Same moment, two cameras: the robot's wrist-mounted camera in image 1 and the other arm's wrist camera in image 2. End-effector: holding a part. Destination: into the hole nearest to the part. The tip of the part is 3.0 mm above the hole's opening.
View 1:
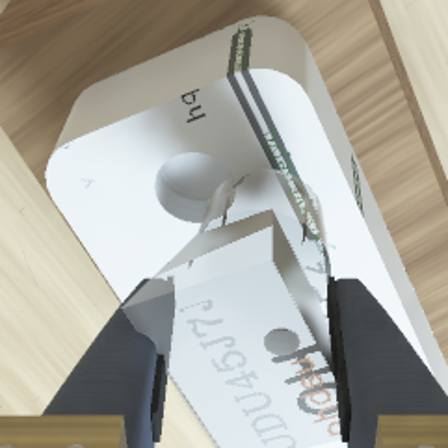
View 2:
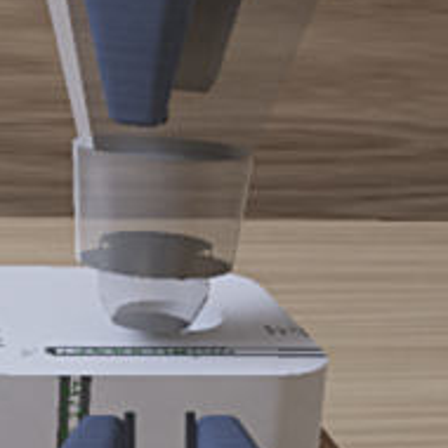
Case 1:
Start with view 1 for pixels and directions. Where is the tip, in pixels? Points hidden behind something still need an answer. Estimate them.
(268, 195)

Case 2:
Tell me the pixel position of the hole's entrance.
(195, 188)

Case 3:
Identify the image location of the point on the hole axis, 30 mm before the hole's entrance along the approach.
(180, 275)

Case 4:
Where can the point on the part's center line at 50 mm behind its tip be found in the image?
(249, 362)

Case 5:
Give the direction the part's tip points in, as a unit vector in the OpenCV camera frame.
[0.08, -0.58, 0.81]

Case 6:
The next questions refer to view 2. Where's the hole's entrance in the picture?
(168, 314)

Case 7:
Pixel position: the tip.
(150, 321)

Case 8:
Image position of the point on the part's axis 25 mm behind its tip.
(163, 150)

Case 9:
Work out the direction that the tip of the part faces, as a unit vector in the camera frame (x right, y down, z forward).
[-0.07, 0.96, 0.28]

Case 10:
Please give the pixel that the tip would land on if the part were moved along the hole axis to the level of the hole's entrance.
(149, 341)

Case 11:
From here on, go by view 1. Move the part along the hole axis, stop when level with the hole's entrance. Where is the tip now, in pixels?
(268, 187)

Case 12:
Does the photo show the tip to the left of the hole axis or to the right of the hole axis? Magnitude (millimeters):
Right, 14.9 mm

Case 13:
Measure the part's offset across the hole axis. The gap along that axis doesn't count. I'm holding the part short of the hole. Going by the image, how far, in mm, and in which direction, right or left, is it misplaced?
14.9 mm, right

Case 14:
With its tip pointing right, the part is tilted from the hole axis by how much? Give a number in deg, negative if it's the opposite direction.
+2

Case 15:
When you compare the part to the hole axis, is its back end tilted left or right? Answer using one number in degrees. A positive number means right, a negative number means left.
-2

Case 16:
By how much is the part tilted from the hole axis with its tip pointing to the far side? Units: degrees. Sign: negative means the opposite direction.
0

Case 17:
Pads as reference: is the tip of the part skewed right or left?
Right

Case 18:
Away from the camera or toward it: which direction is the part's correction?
Away from the camera.

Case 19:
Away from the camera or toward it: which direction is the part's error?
Toward the camera.

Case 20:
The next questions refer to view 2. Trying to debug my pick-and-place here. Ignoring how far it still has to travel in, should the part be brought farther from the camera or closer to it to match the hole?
Farther

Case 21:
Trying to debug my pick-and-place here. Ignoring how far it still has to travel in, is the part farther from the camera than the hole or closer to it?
Closer
